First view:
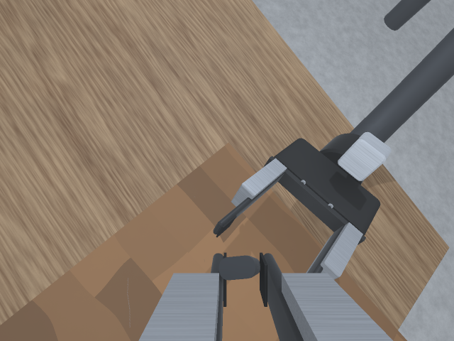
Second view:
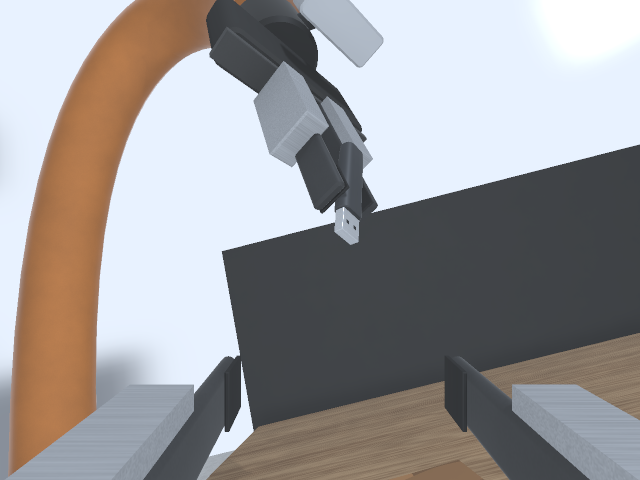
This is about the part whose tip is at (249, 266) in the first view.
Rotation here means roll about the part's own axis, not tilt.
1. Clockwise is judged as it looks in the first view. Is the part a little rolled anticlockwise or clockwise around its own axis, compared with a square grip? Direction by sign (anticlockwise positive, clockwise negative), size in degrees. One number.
5
